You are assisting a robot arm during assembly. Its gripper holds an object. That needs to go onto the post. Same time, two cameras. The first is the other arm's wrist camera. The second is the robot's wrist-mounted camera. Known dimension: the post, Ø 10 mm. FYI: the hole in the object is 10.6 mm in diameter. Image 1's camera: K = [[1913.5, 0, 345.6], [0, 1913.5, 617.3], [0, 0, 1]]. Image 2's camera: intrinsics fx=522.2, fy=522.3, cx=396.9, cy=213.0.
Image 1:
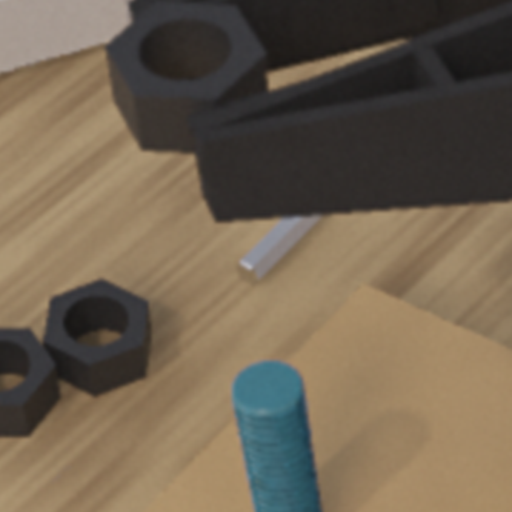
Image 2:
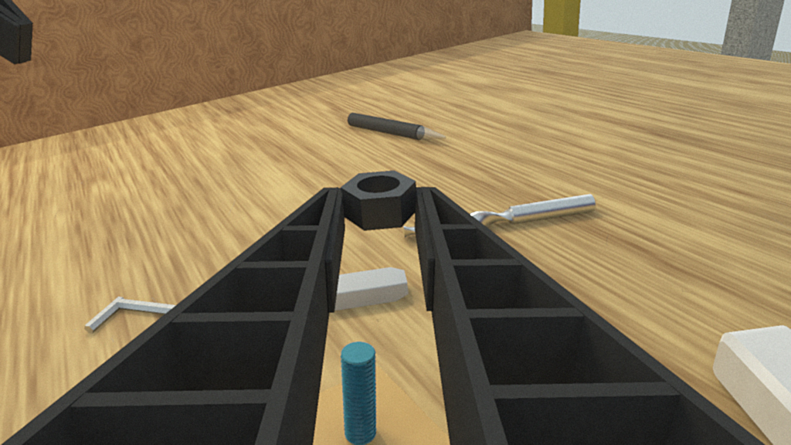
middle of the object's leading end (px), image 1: (191, 108)
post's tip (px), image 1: (266, 385)
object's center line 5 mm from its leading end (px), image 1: (187, 74)
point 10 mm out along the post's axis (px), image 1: (257, 331)
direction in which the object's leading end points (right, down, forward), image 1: [0.02, 0.56, 0.83]
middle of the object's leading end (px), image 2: (380, 214)
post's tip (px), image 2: (358, 351)
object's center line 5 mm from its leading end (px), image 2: (379, 196)
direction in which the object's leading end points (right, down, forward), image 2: [0.05, 0.89, 0.45]
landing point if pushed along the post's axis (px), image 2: (381, 347)
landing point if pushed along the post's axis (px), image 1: (237, 356)
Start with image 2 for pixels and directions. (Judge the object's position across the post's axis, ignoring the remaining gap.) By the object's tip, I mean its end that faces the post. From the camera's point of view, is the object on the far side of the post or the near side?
The far side
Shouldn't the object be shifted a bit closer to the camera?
Yes
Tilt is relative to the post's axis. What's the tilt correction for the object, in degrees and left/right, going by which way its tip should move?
4° left
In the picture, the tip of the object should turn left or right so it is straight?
left
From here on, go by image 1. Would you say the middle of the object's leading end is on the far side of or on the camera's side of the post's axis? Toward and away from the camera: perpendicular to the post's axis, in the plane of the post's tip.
far side
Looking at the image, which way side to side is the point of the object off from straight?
Left
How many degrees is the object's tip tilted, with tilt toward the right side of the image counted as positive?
-3°
